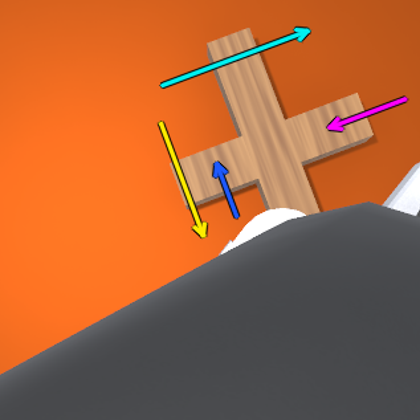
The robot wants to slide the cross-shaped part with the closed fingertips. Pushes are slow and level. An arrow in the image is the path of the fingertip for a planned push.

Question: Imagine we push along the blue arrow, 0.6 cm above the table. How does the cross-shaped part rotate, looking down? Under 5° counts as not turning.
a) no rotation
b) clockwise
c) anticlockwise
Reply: b
